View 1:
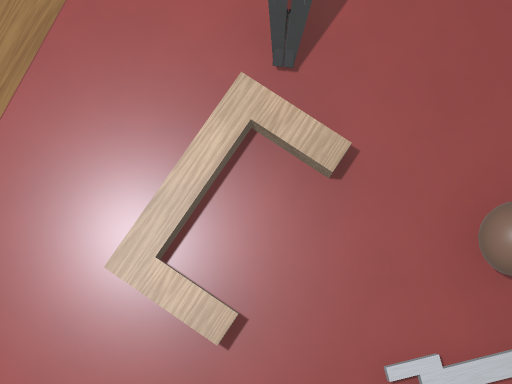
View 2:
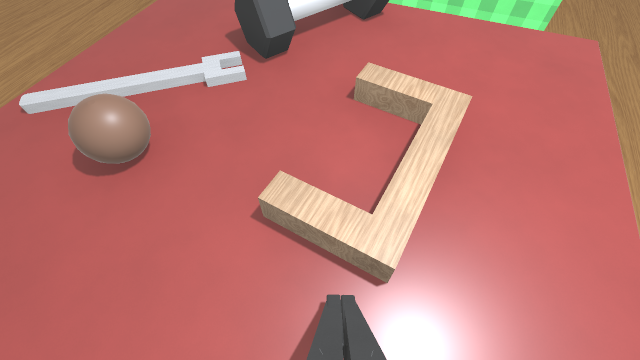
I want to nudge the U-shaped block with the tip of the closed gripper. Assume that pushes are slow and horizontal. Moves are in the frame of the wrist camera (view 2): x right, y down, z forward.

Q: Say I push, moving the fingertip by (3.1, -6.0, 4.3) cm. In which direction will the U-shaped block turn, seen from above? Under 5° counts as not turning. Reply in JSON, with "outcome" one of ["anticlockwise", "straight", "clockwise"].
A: {"outcome": "straight"}

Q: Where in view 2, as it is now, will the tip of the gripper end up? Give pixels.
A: (380, 192)

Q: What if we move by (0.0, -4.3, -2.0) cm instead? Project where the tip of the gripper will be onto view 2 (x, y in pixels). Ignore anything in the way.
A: (343, 232)
